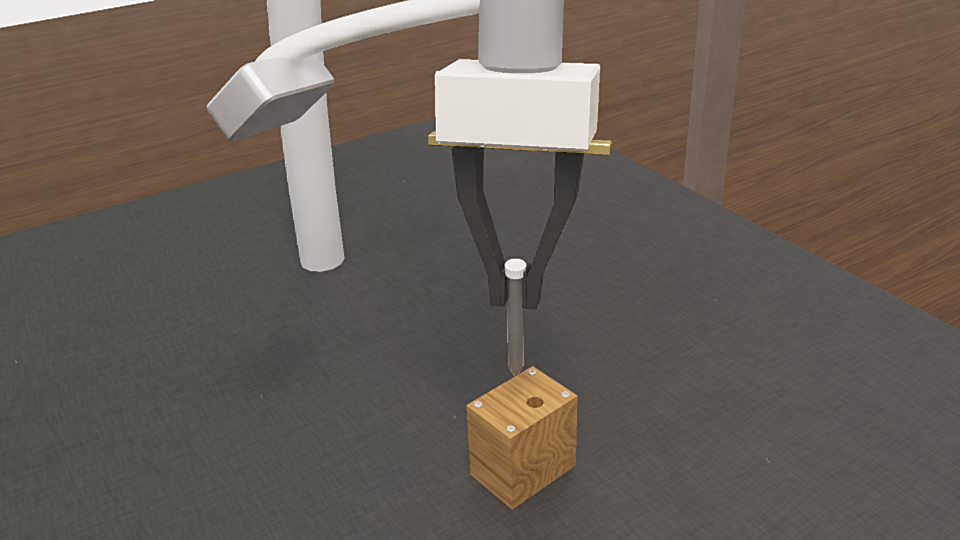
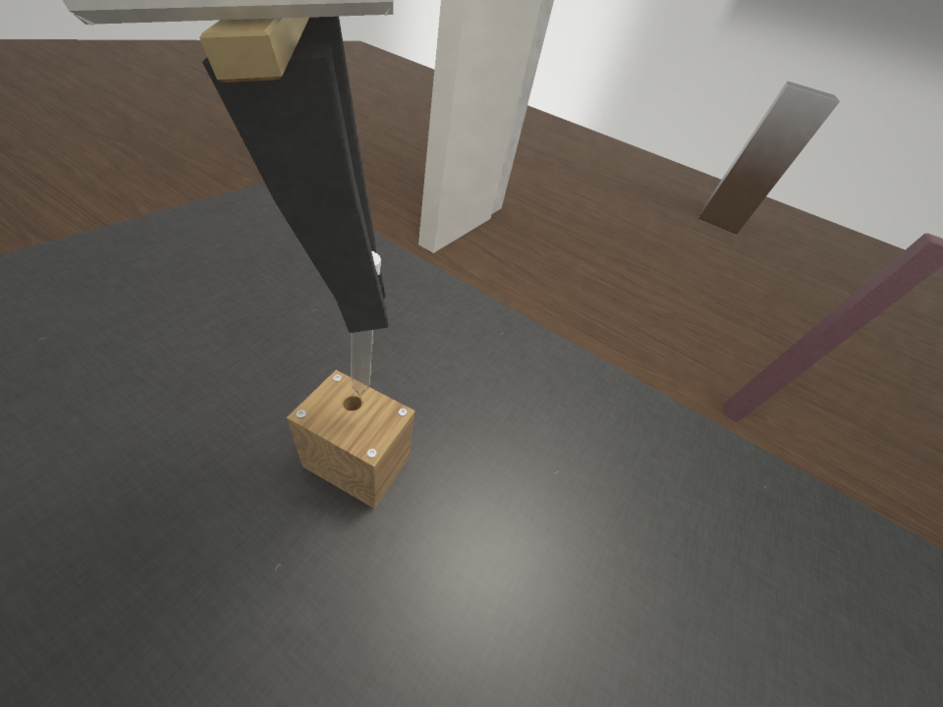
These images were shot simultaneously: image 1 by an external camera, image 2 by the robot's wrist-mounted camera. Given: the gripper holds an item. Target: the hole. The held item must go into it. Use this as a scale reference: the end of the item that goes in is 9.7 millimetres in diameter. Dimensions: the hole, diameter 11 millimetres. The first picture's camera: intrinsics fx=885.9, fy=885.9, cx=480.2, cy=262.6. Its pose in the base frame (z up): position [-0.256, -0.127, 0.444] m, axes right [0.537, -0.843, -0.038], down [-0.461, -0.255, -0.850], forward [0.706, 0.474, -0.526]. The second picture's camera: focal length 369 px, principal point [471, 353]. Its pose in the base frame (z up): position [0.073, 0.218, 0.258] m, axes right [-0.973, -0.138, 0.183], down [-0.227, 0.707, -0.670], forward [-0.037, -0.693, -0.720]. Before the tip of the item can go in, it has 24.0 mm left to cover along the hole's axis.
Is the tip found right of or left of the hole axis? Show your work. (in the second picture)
Tip at [360, 393], hole at [352, 402]
Gap along the axis ≈ 24.0 mm
Pushed straight in, it lands at [361, 417]
Its miss has a component of 8.0 px right
Scale that way ≈ 1.74 px/mm
Offset = 8.0 / 1.74 = 4.6 mm
Answer: Right
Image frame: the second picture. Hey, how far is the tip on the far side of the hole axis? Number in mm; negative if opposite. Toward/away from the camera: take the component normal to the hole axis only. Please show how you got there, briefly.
The second picture: tip at [360, 393], hole at [352, 402]
The first picture: tip at [515, 375], hole at [535, 401]
Let g be the gap along the axis, d the offset away from the second picture's camera, and s the offset to the right in the second picture
s ≈ 4.6 mm
In the second picture it looks 4.1 mm out along the axis: 0.57 g + 0.82 d - 0.01 s = 4.1
In the first picture it looks 16.2 mm out along the axis: 0.76 g - 0.08 d - 0.65 s = 16.2
Solving: g = 24.0 mm, d = -11.6 mm
Answer: -11.6
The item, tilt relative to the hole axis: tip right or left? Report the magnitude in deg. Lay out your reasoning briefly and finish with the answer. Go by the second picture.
Tip at [360, 393]
30 mm back along its center line: [361, 356]
If it were straight, that would be at [358, 357]
The difference has a component of 3.4 px right
At about 2.13 px/mm, that's 3.4 / 2.13 = 1.6 mm
Its top leans asin(1.6 / 30) = 3° that way, so its tip points left
Answer: Left, 3°
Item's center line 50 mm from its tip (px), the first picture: [515, 313]
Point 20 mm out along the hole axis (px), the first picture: [534, 377]
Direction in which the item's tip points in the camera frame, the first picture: [0.02, 0.82, 0.57]
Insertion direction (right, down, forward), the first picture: [0.04, 0.85, 0.53]
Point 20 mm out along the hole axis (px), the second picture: [350, 382]
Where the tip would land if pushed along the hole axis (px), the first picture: [516, 404]
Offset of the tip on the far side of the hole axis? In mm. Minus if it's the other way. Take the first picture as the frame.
-3.0
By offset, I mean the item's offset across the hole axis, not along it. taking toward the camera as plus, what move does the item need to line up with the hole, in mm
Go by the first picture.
-3.0 mm
